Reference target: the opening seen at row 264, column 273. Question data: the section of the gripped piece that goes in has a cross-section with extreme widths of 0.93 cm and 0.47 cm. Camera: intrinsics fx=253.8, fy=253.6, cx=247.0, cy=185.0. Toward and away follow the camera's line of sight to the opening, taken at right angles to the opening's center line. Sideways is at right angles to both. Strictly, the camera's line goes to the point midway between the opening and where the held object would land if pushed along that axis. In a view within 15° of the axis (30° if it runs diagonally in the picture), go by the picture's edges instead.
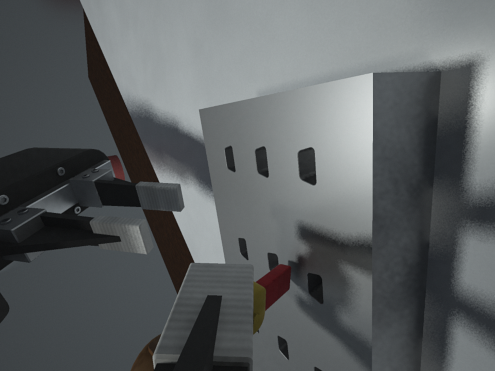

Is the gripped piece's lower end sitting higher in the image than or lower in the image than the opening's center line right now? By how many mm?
lower, 5.1 mm
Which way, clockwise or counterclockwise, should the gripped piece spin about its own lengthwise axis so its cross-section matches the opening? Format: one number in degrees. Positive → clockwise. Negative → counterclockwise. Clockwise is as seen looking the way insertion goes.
-7
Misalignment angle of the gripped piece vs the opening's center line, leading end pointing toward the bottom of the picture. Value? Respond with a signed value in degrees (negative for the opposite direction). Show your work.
Leading end at (284, 275)
10 mm back along its center line: (266, 290)
If it were straight, that would be at (262, 289)
The difference has a component of 2.0 px toward the bottom of the picture
At about 3.43 px/mm, that's 2.0 / 3.43 = 0.6 mm
Its tail end leans asin(0.6 / 10) = 3° that way, so its leading end points toward the top of the picture
Answer: -3
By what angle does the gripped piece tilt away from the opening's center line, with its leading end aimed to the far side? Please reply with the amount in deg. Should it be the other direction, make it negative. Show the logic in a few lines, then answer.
If it were straight, the gripped piece would be seen about 56° from end-on
It's seen about 47° from end-on
Its tail end leans 56 - 47 = 9° to the near side, so its leading end points to the far side
Answer: 9
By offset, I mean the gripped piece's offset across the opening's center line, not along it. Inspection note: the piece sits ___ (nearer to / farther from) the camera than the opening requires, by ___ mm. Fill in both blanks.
Nearer to, 7.7 mm
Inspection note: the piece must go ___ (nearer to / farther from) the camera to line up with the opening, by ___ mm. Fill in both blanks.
Farther from, 7.7 mm
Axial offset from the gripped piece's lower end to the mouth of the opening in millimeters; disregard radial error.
3.2 mm
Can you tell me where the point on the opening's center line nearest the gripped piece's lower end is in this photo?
(267, 268)
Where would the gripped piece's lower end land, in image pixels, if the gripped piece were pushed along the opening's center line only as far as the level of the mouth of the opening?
(291, 270)
